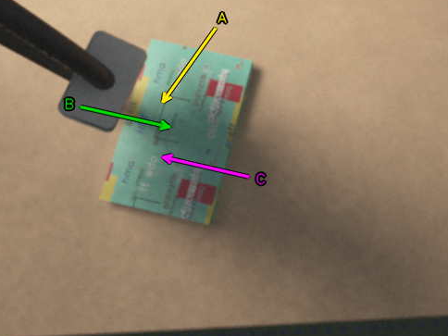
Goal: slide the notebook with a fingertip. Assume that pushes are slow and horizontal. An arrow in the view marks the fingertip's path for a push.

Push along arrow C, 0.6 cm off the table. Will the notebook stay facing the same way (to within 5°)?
No
